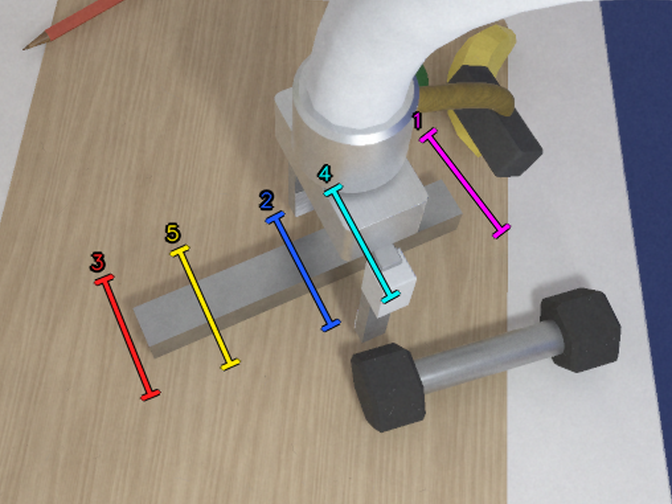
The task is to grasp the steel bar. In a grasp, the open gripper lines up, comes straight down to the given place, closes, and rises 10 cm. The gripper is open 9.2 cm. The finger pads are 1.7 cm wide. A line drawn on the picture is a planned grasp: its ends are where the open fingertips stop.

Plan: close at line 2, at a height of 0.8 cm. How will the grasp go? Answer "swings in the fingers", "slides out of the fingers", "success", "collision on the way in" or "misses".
success
